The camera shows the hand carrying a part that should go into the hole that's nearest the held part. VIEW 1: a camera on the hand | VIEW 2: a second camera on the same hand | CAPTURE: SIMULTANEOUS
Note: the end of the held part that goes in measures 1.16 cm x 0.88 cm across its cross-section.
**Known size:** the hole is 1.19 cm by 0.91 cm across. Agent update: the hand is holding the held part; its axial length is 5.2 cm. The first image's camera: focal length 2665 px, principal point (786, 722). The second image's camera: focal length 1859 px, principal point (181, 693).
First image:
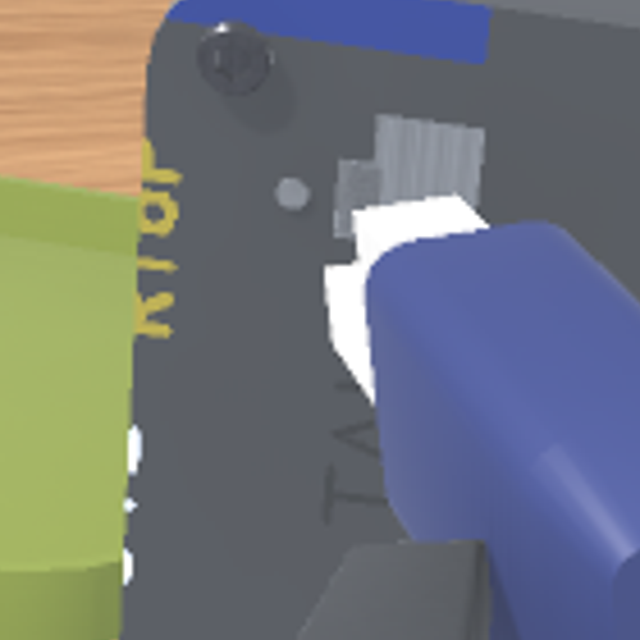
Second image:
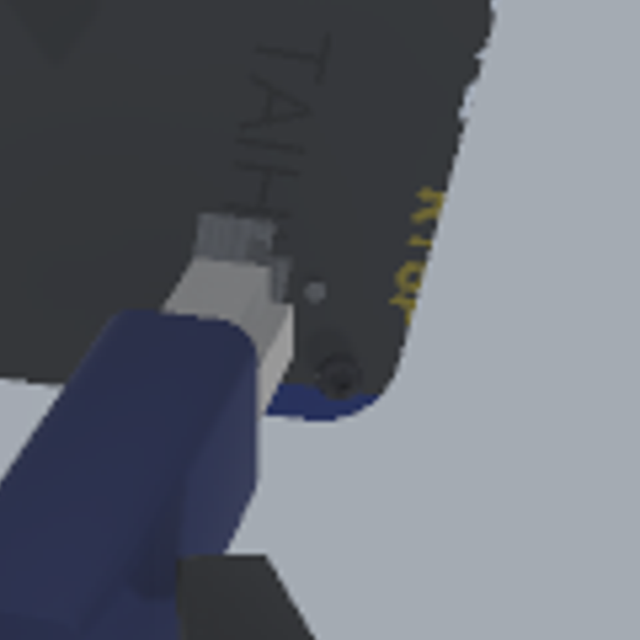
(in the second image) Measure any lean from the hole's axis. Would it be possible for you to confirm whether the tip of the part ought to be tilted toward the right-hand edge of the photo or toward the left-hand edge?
It ought to be tilted toward the left-hand edge.
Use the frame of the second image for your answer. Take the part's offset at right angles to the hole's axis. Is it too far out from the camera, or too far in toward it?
Too far in toward the camera, 1 mm.
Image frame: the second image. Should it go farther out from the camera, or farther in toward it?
Farther out from the camera, 1 mm.
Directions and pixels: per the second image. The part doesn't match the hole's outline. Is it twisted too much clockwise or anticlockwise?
anticlockwise
